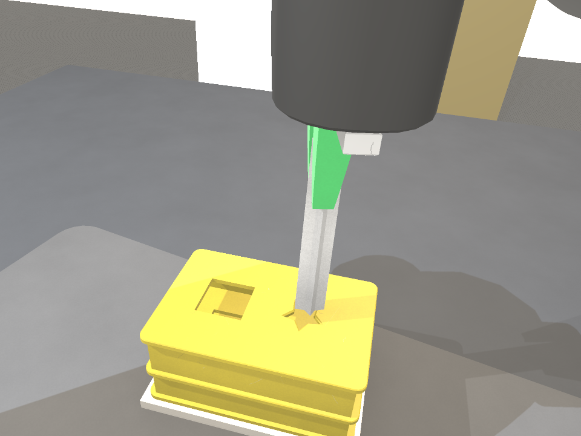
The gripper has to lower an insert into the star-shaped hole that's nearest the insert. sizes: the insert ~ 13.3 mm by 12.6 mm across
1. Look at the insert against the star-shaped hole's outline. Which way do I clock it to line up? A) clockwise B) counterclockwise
A

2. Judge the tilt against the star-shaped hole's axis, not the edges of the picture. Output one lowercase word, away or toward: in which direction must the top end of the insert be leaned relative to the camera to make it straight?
toward

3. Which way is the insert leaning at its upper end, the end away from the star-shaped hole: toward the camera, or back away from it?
Back away from it

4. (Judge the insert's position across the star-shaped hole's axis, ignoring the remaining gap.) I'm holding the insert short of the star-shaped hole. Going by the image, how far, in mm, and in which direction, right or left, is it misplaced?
2 mm, right

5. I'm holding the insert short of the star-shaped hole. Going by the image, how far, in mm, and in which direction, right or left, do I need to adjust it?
2 mm, left

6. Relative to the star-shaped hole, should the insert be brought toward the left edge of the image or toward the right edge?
It should be brought toward the left edge.

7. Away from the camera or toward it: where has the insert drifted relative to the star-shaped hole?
Away from it
